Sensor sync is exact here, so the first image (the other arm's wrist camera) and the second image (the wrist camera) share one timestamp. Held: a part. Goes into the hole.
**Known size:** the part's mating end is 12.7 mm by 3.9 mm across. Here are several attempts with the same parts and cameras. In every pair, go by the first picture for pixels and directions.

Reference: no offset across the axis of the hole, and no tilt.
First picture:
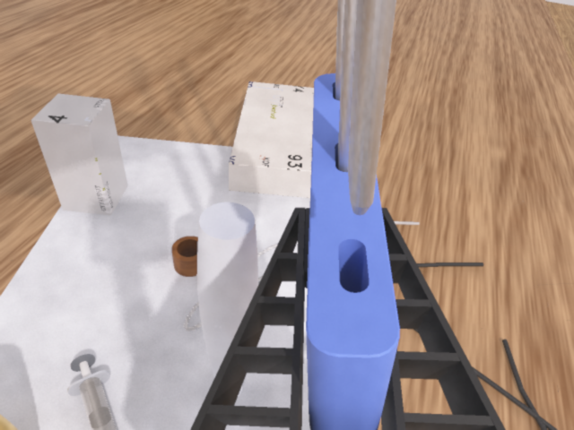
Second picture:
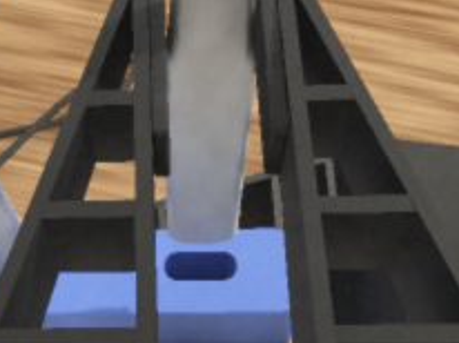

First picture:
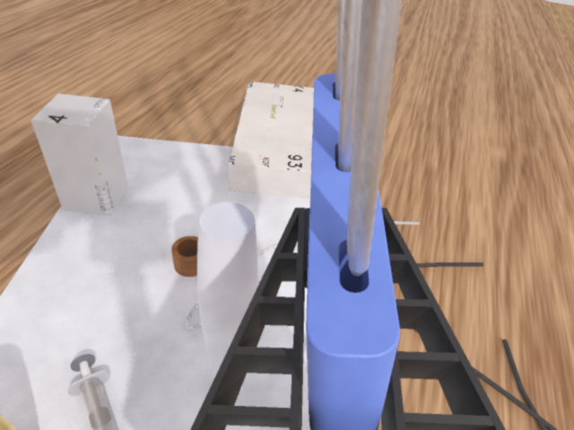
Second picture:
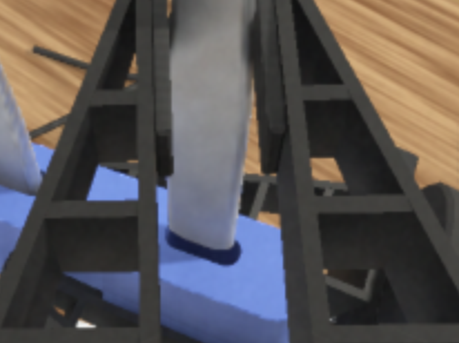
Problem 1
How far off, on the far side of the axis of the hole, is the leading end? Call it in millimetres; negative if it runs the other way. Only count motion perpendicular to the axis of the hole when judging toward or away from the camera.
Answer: 0.7
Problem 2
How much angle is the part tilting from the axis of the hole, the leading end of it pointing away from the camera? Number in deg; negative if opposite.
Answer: 0
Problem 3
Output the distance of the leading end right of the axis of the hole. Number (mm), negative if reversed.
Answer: 0.5
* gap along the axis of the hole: 0.2 mm

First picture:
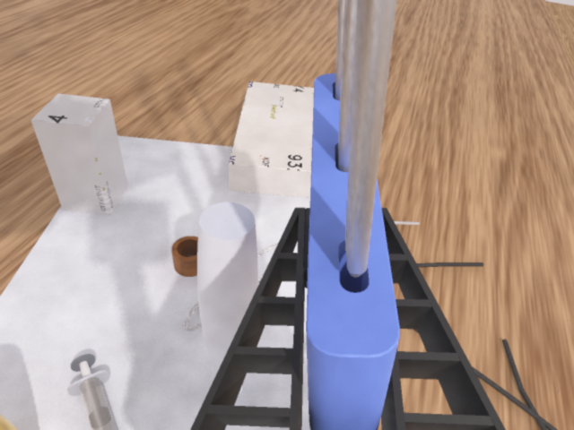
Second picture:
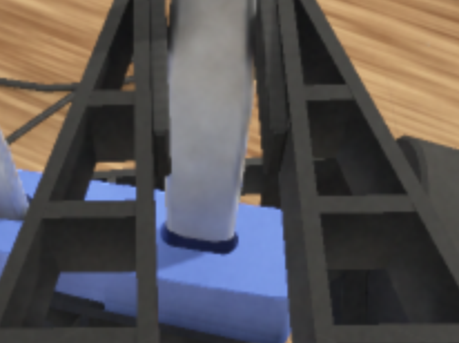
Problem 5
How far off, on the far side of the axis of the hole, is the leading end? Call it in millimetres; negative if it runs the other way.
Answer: -0.1
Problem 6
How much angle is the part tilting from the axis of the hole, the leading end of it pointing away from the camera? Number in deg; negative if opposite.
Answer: 0
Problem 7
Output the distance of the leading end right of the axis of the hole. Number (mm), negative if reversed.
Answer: 0.3
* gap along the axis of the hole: 0.6 mm

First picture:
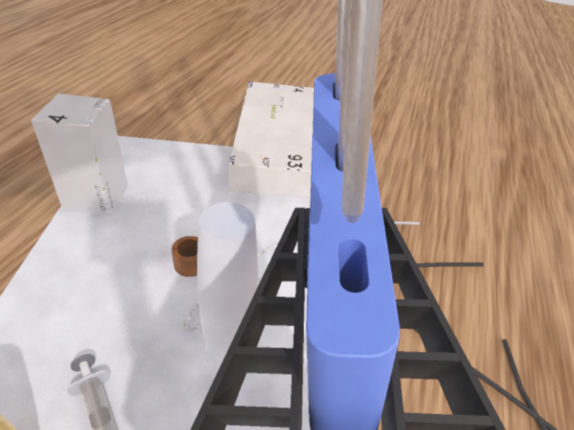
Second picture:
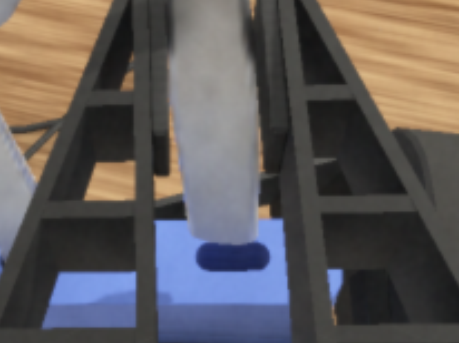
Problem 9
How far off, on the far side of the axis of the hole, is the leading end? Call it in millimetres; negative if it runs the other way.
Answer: 1.8
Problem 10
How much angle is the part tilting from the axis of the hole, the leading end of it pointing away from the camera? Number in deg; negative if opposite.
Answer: -2
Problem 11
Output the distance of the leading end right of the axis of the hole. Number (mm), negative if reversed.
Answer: -0.9
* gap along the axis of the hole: 13.4 mm
